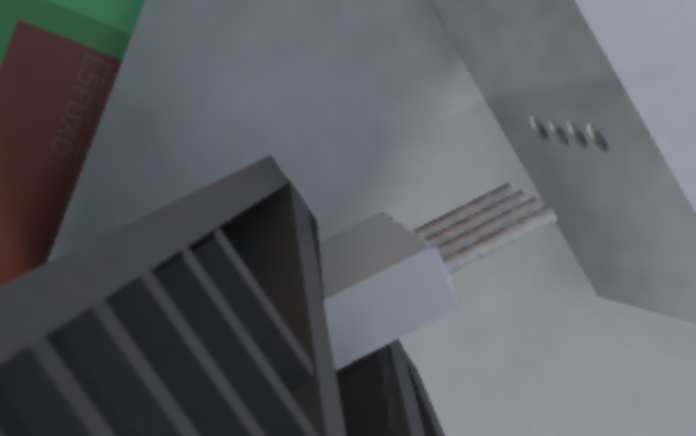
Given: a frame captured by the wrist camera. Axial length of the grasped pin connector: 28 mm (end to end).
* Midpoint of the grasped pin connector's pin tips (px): (531, 201)
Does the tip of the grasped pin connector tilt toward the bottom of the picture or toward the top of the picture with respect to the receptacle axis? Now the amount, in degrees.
Down, 7.7°
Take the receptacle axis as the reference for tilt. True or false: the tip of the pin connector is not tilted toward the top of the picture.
True
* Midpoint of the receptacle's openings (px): (567, 133)
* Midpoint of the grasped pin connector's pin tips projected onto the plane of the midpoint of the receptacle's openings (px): (586, 163)
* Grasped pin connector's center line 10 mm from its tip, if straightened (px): (381, 305)
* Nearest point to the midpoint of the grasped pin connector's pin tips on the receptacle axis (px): (512, 171)
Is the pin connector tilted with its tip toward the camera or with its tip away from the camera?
It's tilted 5.6° with its tip toward the camera.
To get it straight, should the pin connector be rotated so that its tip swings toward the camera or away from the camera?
Away from the camera
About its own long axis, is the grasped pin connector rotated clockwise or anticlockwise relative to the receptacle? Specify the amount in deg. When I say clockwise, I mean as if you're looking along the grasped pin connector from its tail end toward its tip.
Clockwise, 0.5°
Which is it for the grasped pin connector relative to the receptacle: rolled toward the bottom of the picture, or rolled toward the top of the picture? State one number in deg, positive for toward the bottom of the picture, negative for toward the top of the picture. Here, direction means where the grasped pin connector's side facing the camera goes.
0.5
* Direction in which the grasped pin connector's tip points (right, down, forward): [0.89, -0.42, 0.15]
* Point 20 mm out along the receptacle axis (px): (266, 340)
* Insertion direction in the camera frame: [0.82, -0.51, 0.26]
